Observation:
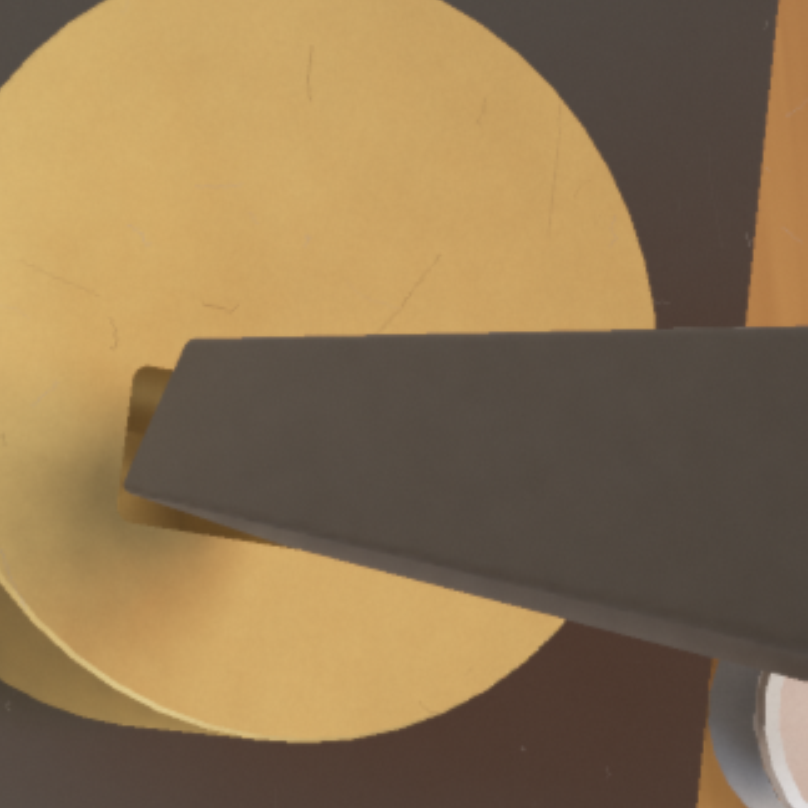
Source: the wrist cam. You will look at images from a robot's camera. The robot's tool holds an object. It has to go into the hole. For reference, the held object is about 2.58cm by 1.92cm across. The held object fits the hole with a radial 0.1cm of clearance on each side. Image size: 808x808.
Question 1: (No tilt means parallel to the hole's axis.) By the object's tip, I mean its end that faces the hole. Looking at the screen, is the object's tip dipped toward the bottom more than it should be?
No
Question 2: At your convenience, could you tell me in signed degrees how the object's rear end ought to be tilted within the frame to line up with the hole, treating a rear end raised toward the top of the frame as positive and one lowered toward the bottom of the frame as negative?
+16.1°
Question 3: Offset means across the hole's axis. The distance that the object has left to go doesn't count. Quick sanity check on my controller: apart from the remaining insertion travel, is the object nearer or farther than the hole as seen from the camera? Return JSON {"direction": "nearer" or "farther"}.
{"direction": "nearer"}
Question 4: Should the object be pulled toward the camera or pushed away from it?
pushed
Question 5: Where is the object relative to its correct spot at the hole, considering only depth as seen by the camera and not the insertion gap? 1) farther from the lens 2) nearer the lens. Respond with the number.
2
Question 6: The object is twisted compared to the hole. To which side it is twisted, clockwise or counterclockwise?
Clockwise
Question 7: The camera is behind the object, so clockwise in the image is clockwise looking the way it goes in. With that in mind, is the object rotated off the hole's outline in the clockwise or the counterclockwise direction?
It's rotated off in the clockwise direction.
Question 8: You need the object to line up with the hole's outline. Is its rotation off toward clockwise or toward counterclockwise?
It's off toward clockwise.
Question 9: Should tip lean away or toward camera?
toward
